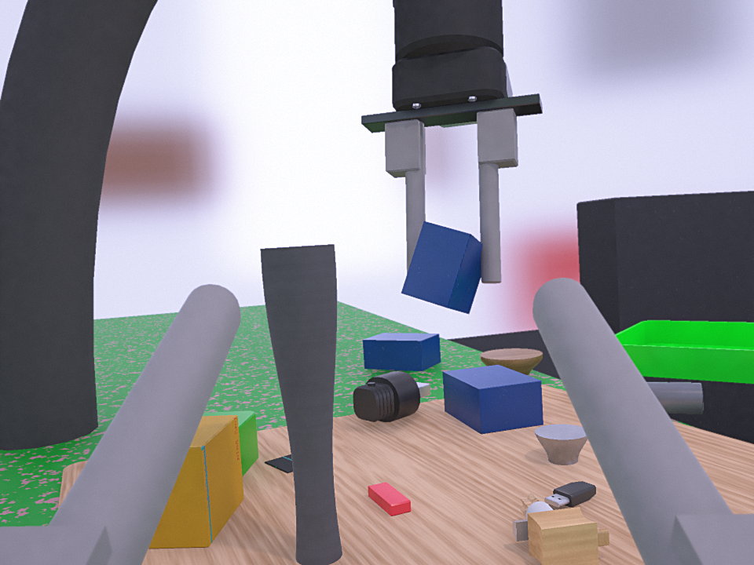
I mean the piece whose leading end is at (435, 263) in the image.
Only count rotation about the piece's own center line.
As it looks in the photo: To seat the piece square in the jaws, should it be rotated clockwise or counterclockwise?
Counterclockwise
